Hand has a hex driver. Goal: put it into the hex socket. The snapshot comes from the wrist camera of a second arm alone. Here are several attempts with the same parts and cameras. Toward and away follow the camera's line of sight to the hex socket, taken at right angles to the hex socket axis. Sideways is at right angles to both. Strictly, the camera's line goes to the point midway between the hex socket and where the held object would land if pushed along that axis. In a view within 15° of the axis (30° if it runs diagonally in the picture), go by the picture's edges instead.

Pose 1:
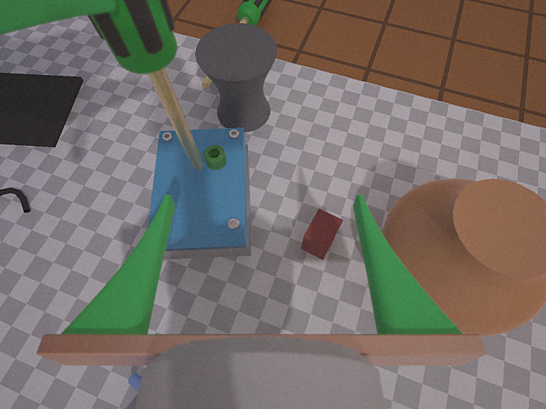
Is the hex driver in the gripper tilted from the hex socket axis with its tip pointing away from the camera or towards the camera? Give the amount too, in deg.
away, 6 degrees
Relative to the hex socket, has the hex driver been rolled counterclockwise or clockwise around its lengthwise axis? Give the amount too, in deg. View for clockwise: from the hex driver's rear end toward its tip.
0 degrees
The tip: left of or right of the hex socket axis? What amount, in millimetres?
left, 10.1 mm
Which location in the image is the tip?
(198, 165)
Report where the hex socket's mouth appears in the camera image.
(214, 153)
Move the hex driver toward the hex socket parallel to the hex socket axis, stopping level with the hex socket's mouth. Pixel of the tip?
(198, 165)
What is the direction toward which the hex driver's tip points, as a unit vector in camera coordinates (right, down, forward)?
[-0.01, 0.31, 0.95]

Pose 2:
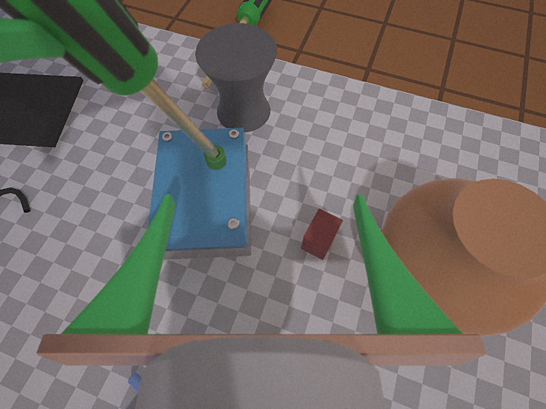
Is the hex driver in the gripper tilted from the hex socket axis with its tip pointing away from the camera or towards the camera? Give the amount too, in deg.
away, 12 degrees
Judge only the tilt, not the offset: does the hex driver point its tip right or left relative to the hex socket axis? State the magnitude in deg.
right, 12 degrees
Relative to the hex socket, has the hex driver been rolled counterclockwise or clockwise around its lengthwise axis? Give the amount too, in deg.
clockwise, 12 degrees
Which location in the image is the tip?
(213, 153)
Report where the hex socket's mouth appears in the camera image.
(214, 153)
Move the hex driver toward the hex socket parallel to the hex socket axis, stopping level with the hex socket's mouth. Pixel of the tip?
(214, 155)
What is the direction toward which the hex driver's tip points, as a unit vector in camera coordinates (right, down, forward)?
[0.15, 0.16, 0.98]

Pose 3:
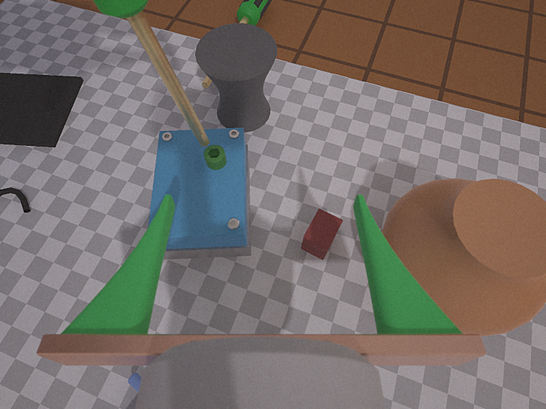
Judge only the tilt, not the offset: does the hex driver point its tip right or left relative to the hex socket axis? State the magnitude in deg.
right, 7 degrees
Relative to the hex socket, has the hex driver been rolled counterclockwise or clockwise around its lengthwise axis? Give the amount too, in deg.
clockwise, 5 degrees
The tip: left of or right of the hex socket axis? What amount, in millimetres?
left, 3.1 mm
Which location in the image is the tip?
(204, 142)
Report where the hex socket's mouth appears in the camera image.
(214, 153)
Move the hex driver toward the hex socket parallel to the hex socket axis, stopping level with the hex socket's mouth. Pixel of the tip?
(205, 145)
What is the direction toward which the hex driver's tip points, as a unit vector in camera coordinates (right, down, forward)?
[0.14, 0.41, 0.90]

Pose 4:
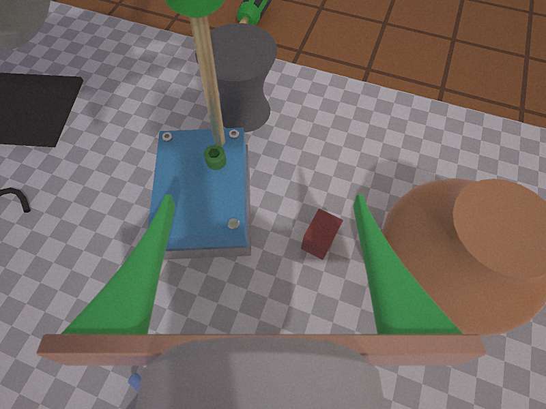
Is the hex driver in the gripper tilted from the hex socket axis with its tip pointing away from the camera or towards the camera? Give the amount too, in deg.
away, 3 degrees
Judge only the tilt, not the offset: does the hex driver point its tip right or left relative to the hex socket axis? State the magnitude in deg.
left, 3 degrees
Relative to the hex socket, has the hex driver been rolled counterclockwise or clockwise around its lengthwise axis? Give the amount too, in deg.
clockwise, 5 degrees
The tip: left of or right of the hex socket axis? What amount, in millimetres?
right, 4.4 mm
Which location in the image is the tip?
(219, 142)
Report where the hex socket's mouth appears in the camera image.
(214, 153)
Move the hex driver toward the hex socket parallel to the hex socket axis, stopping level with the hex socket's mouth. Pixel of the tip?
(221, 148)
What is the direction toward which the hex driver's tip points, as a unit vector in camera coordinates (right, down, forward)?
[-0.05, 0.38, 0.93]

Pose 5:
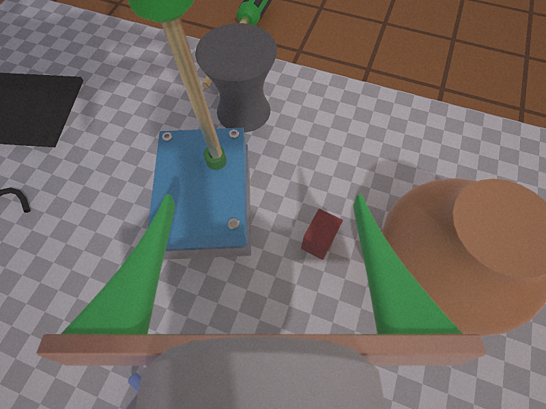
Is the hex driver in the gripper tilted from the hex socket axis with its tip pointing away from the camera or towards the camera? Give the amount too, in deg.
away, 1 degree
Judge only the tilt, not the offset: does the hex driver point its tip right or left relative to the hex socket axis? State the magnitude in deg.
right, 2 degrees
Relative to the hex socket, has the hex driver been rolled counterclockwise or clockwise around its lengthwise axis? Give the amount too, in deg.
counterclockwise, 3 degrees
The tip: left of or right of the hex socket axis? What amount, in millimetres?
right, 1.1 mm
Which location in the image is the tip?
(216, 154)
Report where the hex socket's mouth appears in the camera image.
(214, 153)
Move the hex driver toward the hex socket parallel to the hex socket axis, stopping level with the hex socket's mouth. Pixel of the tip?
(219, 165)
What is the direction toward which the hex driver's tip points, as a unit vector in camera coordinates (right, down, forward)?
[0.04, 0.40, 0.92]

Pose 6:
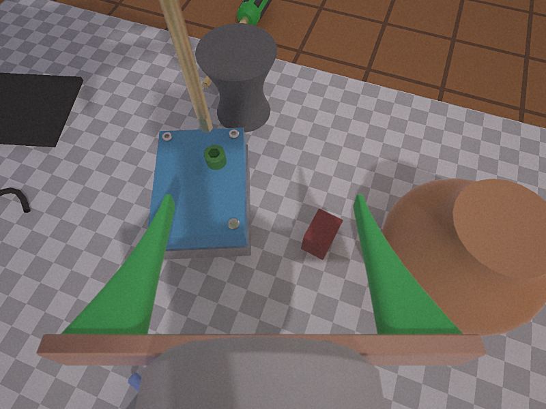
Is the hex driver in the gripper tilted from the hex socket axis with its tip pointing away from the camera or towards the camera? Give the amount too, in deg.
0 degrees
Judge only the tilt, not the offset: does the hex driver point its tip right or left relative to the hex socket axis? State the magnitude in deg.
0 degrees
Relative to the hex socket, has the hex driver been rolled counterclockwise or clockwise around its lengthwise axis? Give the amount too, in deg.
0 degrees
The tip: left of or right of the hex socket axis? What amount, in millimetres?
0.0 mm
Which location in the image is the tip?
(206, 128)
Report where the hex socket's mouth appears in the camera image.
(214, 153)
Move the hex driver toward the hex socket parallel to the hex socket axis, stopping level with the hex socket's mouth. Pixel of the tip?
(214, 153)
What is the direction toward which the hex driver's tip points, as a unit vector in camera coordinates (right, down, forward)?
[0.01, 0.42, 0.91]

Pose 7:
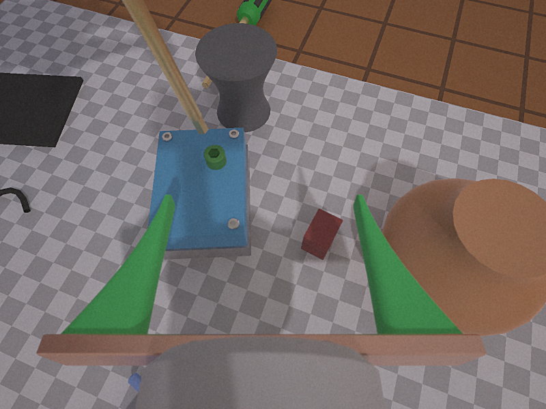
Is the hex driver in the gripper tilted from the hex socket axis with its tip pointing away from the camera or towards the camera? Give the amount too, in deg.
towards, 5 degrees
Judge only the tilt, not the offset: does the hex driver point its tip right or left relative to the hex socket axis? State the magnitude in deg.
right, 8 degrees
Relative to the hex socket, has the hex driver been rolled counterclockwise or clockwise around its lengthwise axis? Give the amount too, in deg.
clockwise, 4 degrees
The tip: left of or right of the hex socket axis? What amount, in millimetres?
left, 2.0 mm
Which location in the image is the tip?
(202, 130)
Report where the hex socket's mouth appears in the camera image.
(214, 153)
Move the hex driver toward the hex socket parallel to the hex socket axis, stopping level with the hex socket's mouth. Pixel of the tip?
(210, 153)
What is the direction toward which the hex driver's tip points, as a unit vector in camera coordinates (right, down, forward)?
[0.17, 0.44, 0.88]

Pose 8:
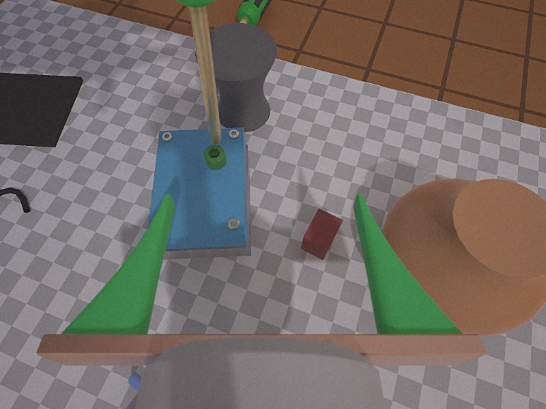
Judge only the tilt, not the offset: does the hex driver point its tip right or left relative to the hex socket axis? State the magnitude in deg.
left, 4 degrees
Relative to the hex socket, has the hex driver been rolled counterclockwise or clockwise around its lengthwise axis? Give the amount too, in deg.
counterclockwise, 2 degrees
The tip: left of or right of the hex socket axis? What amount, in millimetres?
right, 2.9 mm
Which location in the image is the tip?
(216, 140)
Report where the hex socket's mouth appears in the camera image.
(214, 153)
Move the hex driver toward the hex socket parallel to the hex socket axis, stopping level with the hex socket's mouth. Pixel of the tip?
(217, 144)
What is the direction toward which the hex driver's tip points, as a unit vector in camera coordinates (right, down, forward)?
[-0.06, 0.43, 0.90]
